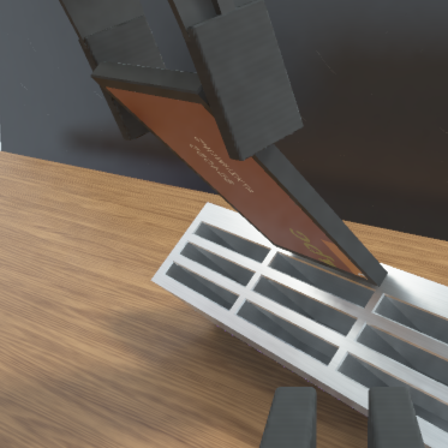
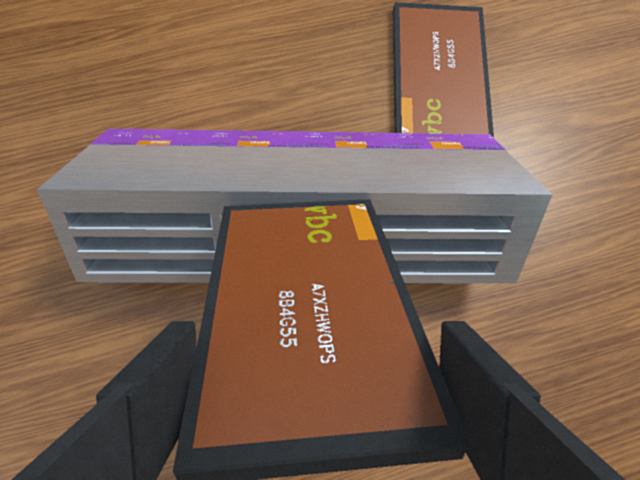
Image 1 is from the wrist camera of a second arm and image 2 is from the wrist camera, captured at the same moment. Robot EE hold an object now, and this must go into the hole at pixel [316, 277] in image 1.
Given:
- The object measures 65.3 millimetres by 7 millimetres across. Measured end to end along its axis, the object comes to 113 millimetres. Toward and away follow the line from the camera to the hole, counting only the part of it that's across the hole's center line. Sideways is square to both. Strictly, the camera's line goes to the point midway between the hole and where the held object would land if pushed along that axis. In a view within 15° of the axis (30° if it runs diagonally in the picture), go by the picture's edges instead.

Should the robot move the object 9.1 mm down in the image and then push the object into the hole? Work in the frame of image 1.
Not yet. Tilt the object's rear end 4° away from the camera, pivoting on its tip. Then make that move, and guide it straight in.
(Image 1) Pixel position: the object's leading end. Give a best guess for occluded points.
[328, 259]
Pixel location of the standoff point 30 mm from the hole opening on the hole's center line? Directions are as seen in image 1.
[275, 239]
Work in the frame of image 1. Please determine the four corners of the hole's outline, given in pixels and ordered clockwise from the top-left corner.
[277, 252], [374, 290], [363, 307], [267, 265]
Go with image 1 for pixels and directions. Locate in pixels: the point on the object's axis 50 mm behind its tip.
[261, 192]
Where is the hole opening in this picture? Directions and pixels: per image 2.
[293, 222]
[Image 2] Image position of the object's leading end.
[298, 208]
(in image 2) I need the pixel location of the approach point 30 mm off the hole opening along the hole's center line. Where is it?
[291, 261]
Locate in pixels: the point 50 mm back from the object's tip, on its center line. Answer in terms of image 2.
[306, 280]
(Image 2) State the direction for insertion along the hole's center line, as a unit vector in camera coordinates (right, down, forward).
[-0.02, -0.58, 0.82]
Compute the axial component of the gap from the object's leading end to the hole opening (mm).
2.5 mm
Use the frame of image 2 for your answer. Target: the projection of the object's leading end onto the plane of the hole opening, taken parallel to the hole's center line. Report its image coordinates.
[298, 205]
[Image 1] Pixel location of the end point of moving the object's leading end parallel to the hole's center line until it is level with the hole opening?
[331, 262]
